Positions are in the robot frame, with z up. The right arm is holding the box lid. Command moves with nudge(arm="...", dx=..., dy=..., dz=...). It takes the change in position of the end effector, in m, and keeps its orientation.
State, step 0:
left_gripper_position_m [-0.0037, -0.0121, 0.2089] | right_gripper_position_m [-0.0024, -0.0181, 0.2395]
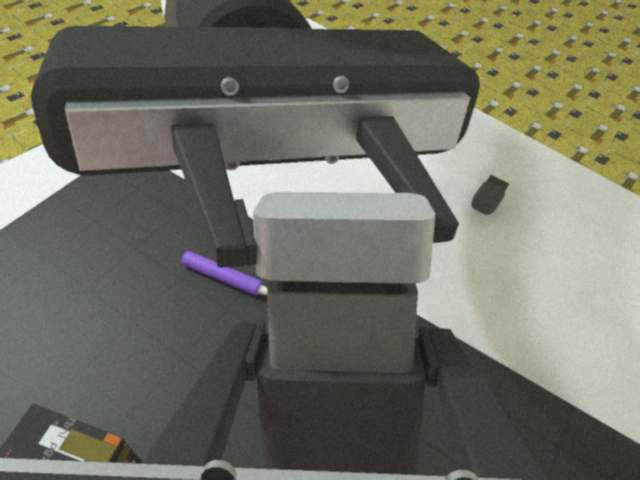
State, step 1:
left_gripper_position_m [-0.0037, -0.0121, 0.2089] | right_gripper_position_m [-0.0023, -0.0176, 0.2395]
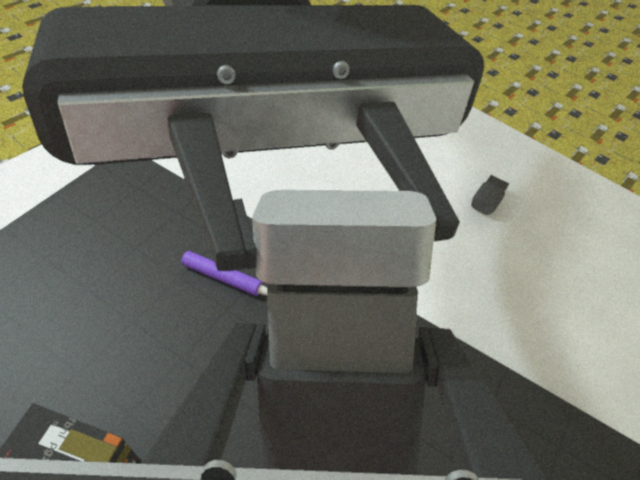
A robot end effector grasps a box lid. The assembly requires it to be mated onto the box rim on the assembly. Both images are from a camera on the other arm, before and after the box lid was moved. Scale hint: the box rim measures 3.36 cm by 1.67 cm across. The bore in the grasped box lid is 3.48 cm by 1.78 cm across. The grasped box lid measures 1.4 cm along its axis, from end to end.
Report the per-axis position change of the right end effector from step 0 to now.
[0.0001, 0.0005, 0.0000]

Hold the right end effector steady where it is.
nudge(arm="right", dx=0.0000, dy=0.0000, dz=0.0000)
